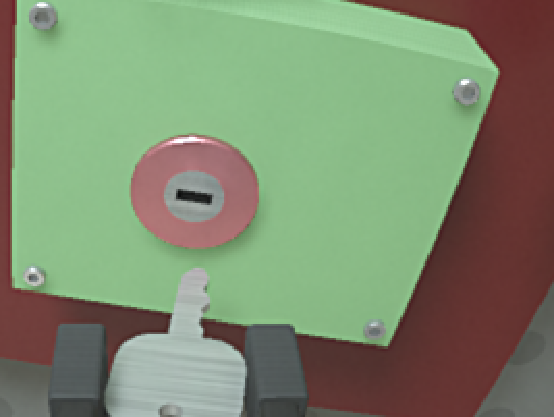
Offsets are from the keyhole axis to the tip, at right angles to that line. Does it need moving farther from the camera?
No.
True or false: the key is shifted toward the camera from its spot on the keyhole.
False
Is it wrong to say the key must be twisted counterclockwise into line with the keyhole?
Yes
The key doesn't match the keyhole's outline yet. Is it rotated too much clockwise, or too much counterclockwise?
It's rotated too much counterclockwise.
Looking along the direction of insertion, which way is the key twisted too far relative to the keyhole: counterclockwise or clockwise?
counterclockwise
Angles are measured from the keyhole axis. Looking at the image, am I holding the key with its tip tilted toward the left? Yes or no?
No
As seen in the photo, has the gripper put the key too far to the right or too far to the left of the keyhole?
It has put it too far to the right.
